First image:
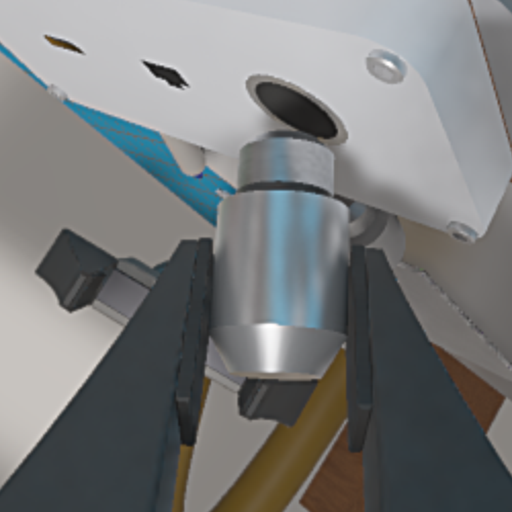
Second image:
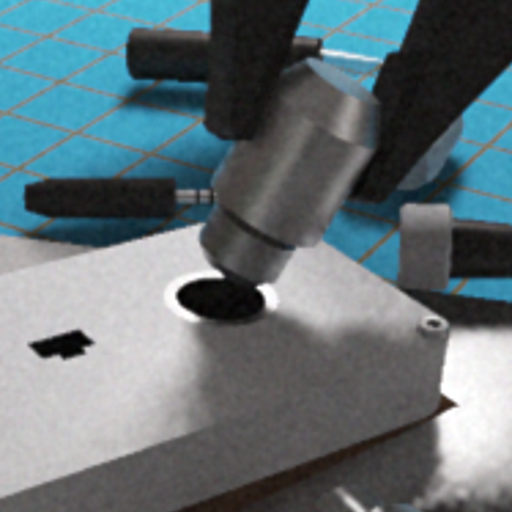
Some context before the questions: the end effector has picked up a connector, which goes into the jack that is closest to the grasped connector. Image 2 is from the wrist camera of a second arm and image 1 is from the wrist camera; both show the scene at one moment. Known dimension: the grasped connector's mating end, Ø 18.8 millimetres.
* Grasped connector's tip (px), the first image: [287, 143]
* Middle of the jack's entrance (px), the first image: [296, 111]
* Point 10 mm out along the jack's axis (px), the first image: [271, 151]
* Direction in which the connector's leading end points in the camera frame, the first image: [0.04, -0.93, 0.37]
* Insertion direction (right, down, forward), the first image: [0.48, -0.81, 0.33]
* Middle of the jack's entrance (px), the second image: [220, 297]
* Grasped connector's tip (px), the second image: [231, 268]
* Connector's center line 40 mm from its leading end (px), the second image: [331, 100]
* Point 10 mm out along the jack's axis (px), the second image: [223, 254]
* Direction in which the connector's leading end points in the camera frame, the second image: [-0.50, 0.76, 0.42]
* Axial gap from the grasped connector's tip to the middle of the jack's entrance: 6.9 mm
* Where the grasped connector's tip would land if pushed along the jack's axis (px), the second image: [229, 297]
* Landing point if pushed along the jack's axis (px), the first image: [304, 115]
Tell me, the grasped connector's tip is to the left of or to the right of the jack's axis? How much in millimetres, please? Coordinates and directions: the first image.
Right, 1.8 mm
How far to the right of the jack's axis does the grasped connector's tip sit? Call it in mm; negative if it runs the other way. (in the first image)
1.8
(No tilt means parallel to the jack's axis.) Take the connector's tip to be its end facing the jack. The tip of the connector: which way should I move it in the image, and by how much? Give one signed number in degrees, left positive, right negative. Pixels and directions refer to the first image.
-26°
